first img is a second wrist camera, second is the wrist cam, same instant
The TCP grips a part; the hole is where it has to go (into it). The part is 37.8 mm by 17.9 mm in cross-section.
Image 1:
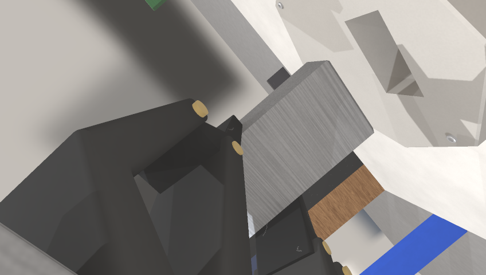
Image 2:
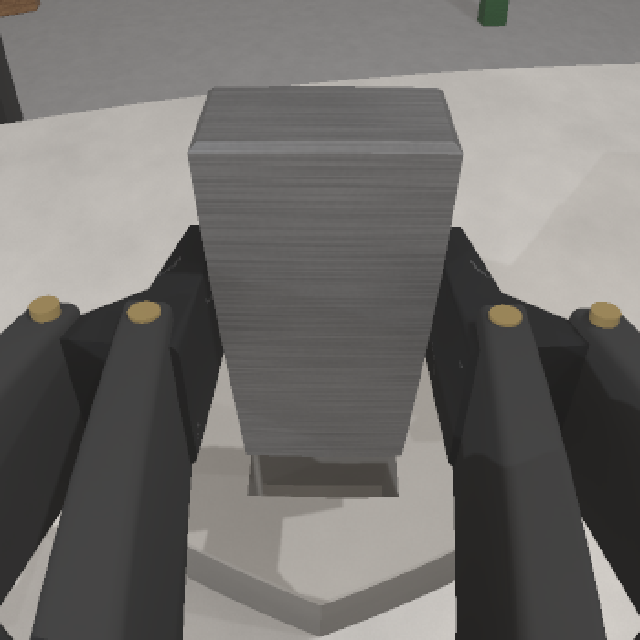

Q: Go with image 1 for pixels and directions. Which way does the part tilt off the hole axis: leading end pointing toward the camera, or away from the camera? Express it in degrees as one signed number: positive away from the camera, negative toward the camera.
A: -0.1
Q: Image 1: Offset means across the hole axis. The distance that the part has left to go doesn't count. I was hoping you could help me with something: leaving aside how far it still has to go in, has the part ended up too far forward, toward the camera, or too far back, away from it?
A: forward
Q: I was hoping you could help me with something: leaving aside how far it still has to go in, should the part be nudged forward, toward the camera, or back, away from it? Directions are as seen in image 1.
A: back
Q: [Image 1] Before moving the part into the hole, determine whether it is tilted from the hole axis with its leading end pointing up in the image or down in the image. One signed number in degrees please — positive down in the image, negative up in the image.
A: -0.2
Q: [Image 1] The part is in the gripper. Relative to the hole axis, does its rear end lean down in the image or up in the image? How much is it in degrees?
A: Down, 0.2°
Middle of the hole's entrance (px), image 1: [382, 57]
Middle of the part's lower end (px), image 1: [341, 94]
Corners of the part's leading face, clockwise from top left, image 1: [311, 62], [329, 60], [373, 128], [351, 121]
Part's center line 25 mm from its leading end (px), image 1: [297, 132]
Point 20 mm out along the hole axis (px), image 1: [347, 87]
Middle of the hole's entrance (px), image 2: [323, 463]
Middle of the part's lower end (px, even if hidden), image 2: [324, 427]
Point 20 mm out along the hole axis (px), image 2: [324, 430]
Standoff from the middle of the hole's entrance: 24.4 mm
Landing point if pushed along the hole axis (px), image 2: [323, 468]
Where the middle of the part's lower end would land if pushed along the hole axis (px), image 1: [385, 57]
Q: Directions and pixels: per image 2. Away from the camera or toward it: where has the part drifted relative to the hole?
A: Toward it
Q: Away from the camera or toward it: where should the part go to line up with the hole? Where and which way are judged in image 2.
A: Away from it
